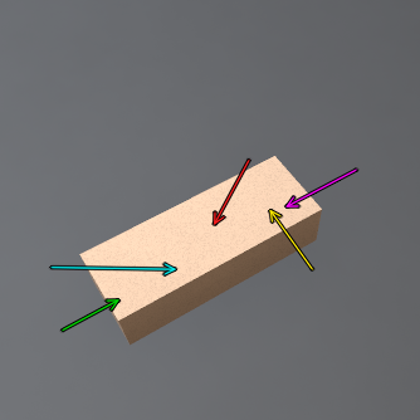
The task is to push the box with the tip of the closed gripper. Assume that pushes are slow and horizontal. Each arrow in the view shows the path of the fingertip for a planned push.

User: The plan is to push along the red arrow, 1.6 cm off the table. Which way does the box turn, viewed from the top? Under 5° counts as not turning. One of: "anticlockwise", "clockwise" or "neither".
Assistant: clockwise
